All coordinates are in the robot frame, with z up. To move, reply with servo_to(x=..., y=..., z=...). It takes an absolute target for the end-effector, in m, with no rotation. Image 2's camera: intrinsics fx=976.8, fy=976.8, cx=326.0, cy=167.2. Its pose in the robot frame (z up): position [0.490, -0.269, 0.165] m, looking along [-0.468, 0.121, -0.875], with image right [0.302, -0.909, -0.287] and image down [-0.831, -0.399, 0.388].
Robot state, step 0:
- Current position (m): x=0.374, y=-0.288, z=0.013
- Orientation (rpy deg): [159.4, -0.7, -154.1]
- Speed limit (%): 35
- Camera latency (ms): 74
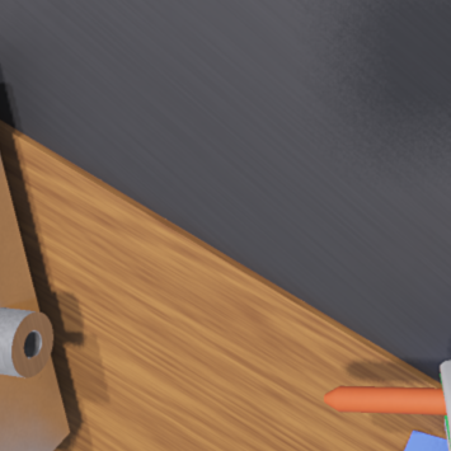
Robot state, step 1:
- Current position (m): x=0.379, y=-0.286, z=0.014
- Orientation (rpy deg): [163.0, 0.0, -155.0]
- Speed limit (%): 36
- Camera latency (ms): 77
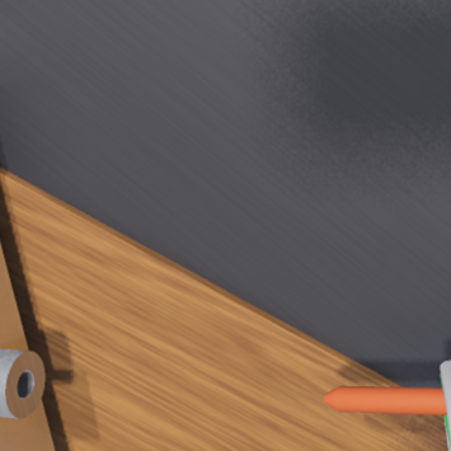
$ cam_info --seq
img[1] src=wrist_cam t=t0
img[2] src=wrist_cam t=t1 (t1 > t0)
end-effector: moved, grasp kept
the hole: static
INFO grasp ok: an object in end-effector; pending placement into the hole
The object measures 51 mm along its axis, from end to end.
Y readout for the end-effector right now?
-0.286

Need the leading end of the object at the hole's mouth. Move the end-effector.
servo_to(x=0.351, y=-0.227, z=0.018)

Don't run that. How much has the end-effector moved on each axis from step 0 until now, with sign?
x=0.005, y=0.002, z=0.001
